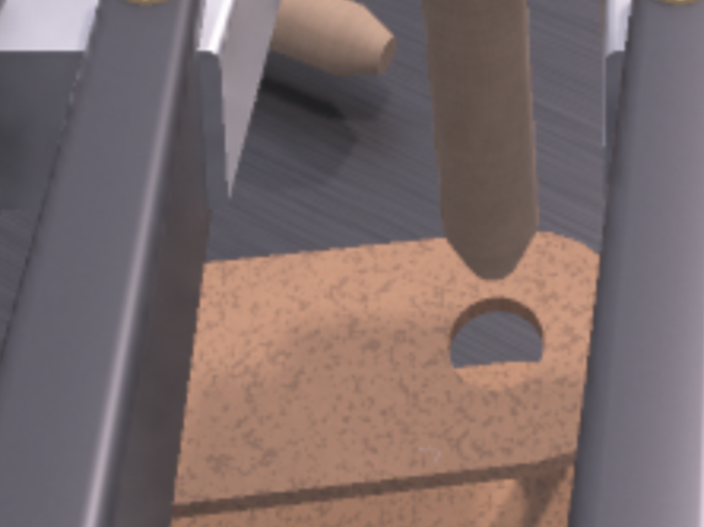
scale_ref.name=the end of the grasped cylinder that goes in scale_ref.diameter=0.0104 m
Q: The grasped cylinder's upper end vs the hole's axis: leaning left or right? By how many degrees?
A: Left, 1°

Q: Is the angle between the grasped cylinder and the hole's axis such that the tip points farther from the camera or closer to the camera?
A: Closer

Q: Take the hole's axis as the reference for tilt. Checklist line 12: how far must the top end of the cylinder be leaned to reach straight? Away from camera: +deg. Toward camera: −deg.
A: -7°

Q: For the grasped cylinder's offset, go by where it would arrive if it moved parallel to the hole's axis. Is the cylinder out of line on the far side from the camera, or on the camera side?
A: On the camera side, 2.7 mm.

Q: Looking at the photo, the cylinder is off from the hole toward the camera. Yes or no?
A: Yes
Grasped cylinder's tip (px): [493, 259]
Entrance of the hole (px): [496, 342]
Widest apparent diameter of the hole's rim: 97 px
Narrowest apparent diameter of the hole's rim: 92 px
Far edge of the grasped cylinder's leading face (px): [492, 237]
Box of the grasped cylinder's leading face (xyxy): [468, 237, 518, 281]
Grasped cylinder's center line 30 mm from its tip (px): [478, 60]
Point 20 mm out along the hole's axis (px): [491, 243]
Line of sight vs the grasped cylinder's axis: 38°
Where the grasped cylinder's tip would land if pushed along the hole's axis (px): [498, 365]
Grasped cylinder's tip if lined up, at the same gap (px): [491, 236]
